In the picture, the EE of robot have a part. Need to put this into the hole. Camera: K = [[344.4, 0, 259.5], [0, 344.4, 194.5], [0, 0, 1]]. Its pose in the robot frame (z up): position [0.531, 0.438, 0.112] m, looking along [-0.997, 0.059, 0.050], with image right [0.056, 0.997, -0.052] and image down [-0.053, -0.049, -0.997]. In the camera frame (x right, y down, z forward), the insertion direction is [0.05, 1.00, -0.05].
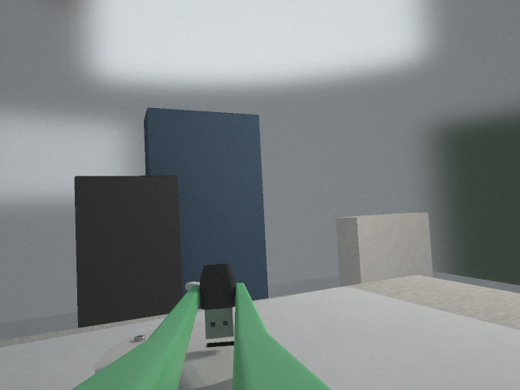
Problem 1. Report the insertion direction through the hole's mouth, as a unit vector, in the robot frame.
[0.00, 0.00, -1.00]
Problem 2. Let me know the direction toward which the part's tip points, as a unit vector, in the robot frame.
[0.20, 0.02, -0.98]
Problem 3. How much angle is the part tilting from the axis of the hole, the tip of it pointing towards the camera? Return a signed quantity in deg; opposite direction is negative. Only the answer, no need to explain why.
12
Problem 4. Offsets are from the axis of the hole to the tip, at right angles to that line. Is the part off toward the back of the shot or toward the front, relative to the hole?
Toward the front
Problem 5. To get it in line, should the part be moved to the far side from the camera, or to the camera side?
To the far side from the camera, 4.8 mm.
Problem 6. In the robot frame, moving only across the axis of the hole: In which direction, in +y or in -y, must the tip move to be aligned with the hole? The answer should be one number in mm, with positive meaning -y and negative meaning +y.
0.2
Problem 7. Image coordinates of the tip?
x=220, y=337
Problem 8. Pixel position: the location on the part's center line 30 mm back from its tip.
x=216, y=265
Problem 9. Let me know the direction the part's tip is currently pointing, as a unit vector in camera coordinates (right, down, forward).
[0.08, 0.96, -0.25]
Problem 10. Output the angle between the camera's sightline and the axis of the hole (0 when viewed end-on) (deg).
70°
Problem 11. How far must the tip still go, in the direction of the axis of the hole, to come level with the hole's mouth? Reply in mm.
4.7 mm
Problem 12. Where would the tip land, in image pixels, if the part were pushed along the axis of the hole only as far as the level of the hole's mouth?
x=220, y=348
